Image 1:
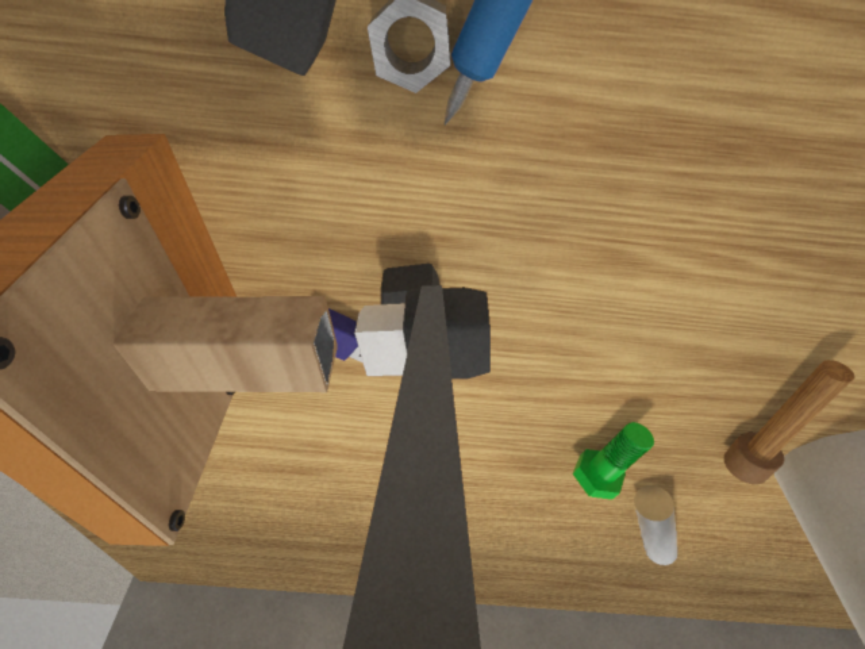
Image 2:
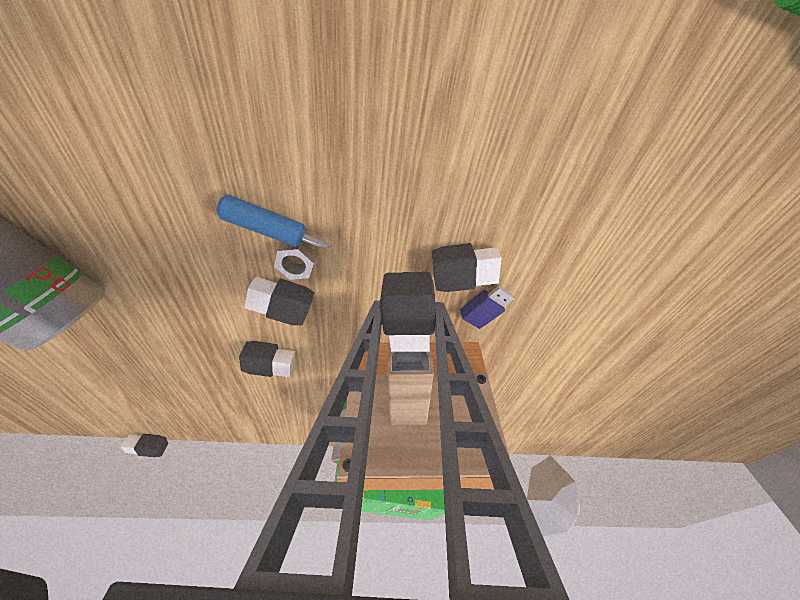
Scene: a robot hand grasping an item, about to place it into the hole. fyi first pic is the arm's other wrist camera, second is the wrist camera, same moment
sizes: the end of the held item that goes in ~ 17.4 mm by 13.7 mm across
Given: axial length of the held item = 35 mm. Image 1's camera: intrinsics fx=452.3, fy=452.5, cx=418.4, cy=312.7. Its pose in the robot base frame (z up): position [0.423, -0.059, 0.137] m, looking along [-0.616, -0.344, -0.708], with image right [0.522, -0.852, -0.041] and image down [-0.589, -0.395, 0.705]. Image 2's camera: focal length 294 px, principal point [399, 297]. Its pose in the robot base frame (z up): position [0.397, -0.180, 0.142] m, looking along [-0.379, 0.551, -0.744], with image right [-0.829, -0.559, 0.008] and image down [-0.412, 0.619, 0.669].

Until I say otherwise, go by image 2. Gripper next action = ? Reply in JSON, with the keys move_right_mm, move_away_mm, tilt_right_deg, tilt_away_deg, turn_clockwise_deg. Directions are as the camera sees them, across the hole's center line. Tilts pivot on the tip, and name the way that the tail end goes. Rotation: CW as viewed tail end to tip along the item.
{"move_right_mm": 0.3, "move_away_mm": -2.6, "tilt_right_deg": 4, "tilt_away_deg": 0, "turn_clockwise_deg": -3}
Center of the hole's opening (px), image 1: [325, 344]
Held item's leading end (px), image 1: [364, 337]
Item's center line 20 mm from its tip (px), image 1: [434, 334]
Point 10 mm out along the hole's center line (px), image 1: [360, 344]
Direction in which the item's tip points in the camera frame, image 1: [-0.99, 0.05, 0.11]
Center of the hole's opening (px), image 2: [410, 358]
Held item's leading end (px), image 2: [410, 340]
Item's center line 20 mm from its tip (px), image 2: [408, 310]
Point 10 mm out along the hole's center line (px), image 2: [410, 345]
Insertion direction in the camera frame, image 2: [0.00, 0.74, 0.67]
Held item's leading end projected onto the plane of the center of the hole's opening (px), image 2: [409, 354]
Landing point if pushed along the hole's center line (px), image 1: [327, 337]
